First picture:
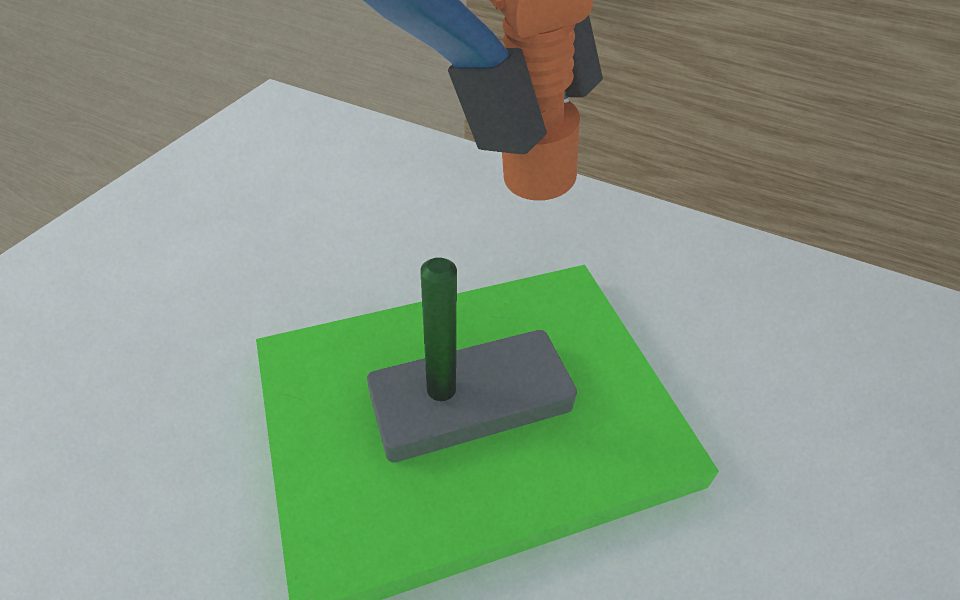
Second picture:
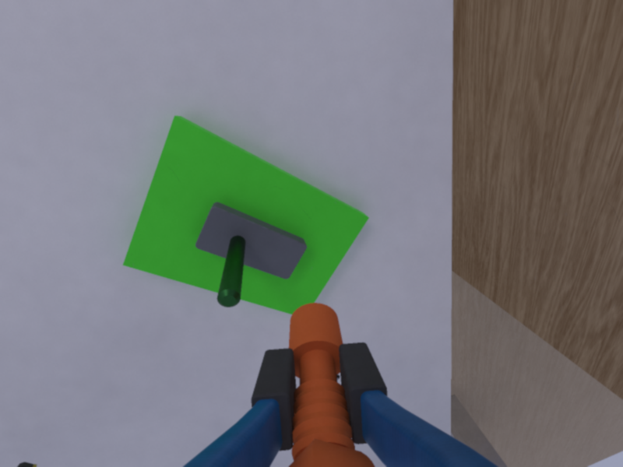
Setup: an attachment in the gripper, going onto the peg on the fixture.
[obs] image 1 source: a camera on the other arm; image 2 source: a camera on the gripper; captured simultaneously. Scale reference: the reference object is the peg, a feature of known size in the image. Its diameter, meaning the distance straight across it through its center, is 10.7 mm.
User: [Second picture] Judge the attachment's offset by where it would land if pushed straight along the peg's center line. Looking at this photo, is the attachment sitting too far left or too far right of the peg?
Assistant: It's sitting too far right.
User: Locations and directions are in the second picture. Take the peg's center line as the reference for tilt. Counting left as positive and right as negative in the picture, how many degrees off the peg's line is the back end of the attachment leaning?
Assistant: 9°
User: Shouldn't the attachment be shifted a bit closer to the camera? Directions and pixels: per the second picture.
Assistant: Yes
